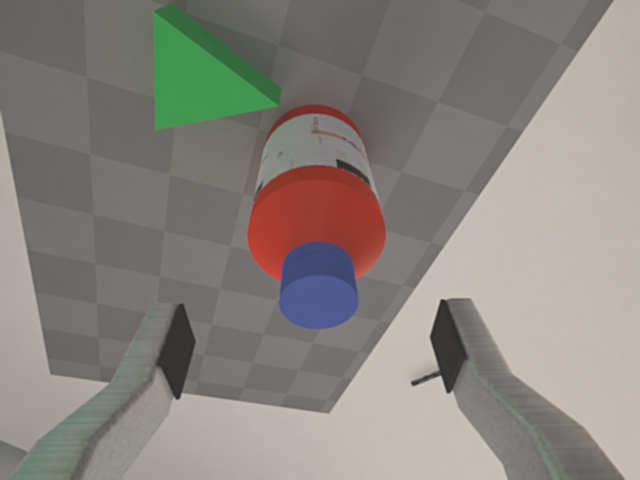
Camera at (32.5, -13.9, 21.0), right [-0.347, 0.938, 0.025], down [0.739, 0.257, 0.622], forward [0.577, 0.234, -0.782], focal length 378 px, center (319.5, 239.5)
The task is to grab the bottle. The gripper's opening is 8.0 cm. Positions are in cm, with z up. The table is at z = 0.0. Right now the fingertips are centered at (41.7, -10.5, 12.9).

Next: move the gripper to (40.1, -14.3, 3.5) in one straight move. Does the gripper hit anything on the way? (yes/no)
yes

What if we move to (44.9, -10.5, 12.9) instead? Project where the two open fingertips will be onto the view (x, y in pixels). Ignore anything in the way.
(177, 376) and (389, 371)

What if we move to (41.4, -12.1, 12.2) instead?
(149, 289) and (393, 285)

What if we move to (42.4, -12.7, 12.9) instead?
(119, 323) and (366, 319)

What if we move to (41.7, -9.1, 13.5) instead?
(229, 347) and (475, 342)

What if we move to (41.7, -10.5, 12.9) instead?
(190, 323) and (434, 318)

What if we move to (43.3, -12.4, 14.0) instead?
(114, 369) and (367, 364)
